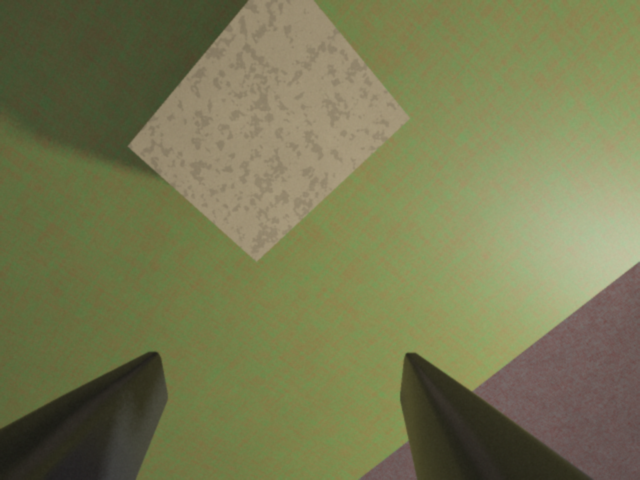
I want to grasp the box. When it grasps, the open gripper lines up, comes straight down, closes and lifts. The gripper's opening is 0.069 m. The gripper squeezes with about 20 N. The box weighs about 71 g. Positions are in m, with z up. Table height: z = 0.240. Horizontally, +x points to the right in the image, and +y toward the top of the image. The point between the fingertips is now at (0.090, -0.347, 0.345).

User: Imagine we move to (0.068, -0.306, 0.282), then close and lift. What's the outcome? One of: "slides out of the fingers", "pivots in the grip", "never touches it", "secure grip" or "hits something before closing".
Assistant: hits something before closing

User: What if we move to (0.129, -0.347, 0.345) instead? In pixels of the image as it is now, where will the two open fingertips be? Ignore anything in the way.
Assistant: (296, 375) and (533, 376)

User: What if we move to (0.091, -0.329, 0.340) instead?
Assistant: (164, 312) and (405, 313)
